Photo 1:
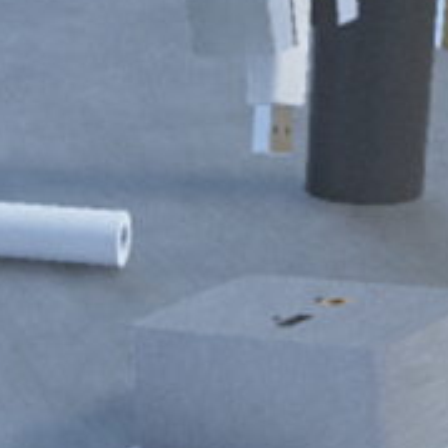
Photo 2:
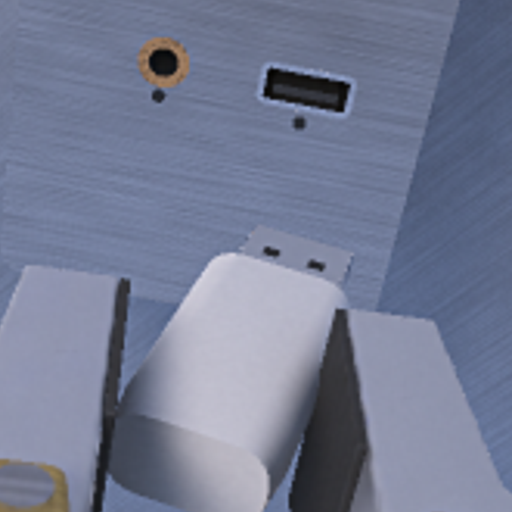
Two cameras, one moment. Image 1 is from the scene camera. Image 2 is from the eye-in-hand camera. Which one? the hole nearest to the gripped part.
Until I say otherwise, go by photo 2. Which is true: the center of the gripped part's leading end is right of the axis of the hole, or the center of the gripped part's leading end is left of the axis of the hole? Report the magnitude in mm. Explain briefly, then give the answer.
Tip at [301, 253], hole at [306, 90]
Gap along the axis ≈ 43.4 mm
Pushed straight in, it lands at [315, 111]
Its miss has a component of 11.0 px right
Scale that way ≈ 6.81 px/mm
Offset = 11.0 / 6.81 = 1.6 mm
Answer: Right, 1.6 mm
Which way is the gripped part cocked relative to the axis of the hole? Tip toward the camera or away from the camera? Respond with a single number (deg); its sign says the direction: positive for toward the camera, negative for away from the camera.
-1
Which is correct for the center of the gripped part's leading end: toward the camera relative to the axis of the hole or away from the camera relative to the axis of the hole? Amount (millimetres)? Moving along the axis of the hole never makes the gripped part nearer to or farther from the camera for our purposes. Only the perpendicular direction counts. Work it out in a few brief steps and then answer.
Photo 2: tip at [301, 253], hole at [306, 90]
Photo 1: tip at [272, 153], hole at [294, 320]
Let g be the gap along the axis, d the offset away from photo 2's camera, and s the offset to the right in photo 2
s ≈ 1.6 mm
In photo 2 it looks 18.8 mm out along the axis: 0.37 g + 0.93 d - 0.01 s = 18.8
In photo 1 it looks 42.0 mm out along the axis: 0.97 g + 0.1 d - 0.22 s = 42.0
Solving: g = 43.4 mm, d = 3.0 mm
Answer: Away, 3.0 mm
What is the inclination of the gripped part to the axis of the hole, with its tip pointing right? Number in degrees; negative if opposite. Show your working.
Tip at [301, 253]
30 mm back along its center line: [228, 388]
If it were straight, that would be at [287, 403]
The difference has a component of 60.4 px left
At about 10.29 px/mm, that's 60.4 / 10.29 = 5.9 mm
Its back end leans asin(5.9 / 30) = 11° that way, so its tip points right
Answer: 11
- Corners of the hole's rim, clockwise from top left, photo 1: [273, 325], [298, 314], [314, 316], [289, 327]
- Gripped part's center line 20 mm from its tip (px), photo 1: [277, 71]
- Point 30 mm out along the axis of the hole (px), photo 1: [289, 205]
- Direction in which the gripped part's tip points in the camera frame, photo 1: [-0.03, 0.99, 0.15]
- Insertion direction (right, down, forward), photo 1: [0.10, 0.95, 0.30]
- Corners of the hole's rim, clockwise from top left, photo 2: [268, 66], [351, 83], [344, 113], [262, 97]
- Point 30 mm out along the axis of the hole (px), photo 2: [296, 178]
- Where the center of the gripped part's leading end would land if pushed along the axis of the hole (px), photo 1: [279, 321]
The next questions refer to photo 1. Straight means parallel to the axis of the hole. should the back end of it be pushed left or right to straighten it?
left
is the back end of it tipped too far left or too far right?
right
